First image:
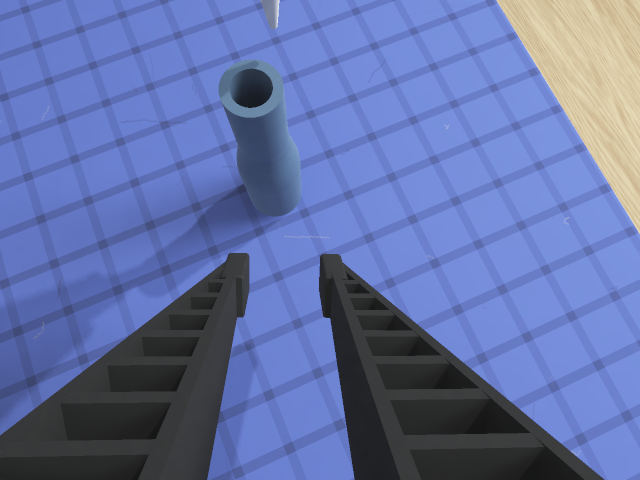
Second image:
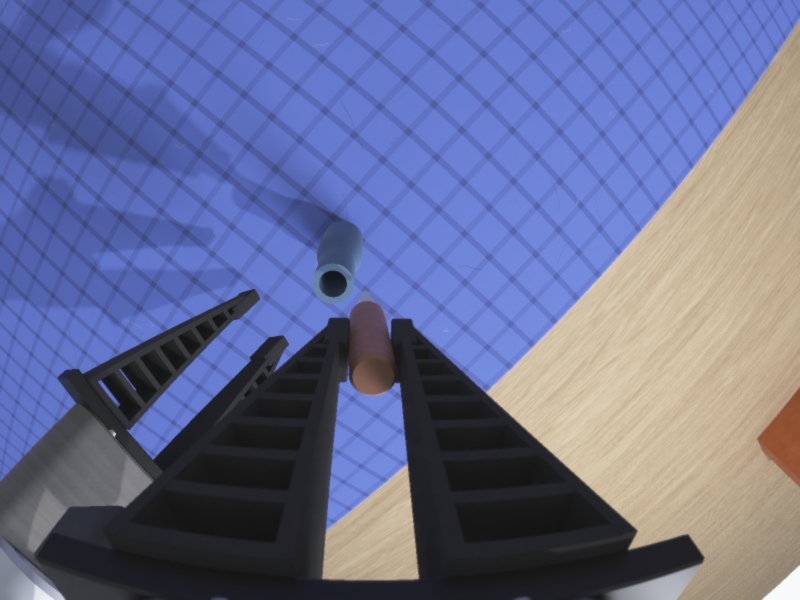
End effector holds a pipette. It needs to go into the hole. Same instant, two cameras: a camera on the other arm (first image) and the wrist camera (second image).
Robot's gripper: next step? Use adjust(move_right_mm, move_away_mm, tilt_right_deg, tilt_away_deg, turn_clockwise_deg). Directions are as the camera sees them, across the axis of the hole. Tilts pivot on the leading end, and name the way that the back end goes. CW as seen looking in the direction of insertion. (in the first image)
adjust(-9.1, -11.0, 1, -2, 0)
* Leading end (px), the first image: (273,25)
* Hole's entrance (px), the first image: (251,88)
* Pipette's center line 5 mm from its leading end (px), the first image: (271,11)
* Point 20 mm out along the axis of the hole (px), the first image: (239,41)
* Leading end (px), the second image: (365,293)
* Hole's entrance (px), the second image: (332,284)
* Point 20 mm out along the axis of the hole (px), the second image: (329,299)
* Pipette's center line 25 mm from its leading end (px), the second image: (366,313)
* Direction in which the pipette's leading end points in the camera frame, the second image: [-0.10, -0.31, 0.95]
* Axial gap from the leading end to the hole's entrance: 10 mm
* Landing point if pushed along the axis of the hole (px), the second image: (365,285)
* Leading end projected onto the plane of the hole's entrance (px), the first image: (276,50)

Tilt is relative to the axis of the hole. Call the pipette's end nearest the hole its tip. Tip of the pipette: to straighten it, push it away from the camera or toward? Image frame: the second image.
Toward

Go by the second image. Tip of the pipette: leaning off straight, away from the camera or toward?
Away

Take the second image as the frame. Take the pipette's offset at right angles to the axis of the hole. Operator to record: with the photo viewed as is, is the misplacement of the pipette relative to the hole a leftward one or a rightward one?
Rightward

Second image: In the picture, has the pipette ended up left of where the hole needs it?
No
